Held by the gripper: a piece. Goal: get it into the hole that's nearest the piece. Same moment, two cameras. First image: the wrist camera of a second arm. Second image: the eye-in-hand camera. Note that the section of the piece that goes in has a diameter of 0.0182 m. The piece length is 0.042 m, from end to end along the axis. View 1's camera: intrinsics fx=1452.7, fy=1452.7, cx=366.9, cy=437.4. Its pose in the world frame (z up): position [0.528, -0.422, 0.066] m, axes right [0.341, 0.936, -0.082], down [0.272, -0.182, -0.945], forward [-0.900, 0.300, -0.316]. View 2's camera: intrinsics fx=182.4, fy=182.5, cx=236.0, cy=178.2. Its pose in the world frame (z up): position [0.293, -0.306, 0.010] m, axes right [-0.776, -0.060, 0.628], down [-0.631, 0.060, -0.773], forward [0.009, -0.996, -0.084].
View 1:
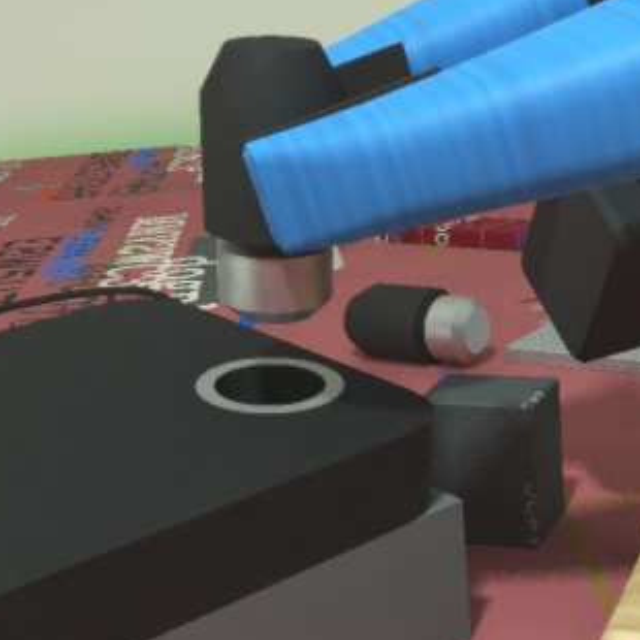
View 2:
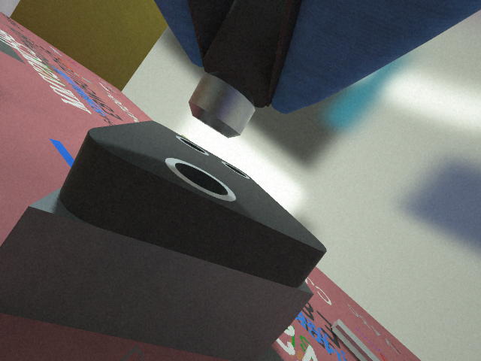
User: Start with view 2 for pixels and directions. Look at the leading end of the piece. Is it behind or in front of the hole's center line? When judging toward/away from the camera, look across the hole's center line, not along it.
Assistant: Behind
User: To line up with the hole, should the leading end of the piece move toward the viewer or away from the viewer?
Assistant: Toward
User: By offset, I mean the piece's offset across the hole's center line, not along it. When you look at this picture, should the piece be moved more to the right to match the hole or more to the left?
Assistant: right
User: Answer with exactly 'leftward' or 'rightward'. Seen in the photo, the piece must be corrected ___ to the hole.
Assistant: rightward
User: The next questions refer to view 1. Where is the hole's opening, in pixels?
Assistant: (270, 384)
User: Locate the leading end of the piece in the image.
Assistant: (275, 310)
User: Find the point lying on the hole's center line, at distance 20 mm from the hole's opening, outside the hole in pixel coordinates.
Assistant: (268, 269)
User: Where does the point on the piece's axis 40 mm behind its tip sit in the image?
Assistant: (272, 53)
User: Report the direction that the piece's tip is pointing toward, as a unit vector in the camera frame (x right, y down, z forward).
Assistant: [-0.01, 0.91, 0.41]
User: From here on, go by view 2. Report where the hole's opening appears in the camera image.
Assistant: (202, 178)
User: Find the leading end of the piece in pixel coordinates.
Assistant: (210, 127)
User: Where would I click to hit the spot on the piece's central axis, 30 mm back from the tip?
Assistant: (263, 35)
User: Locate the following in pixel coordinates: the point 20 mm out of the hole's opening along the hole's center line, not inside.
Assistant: (235, 123)
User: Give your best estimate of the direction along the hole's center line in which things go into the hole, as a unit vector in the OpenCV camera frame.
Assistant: [-0.52, 0.84, 0.14]
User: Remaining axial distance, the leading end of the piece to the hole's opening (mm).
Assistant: 15.0 mm
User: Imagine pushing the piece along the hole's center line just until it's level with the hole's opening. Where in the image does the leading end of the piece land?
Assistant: (187, 168)
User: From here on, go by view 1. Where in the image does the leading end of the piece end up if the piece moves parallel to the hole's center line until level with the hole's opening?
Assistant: (277, 398)
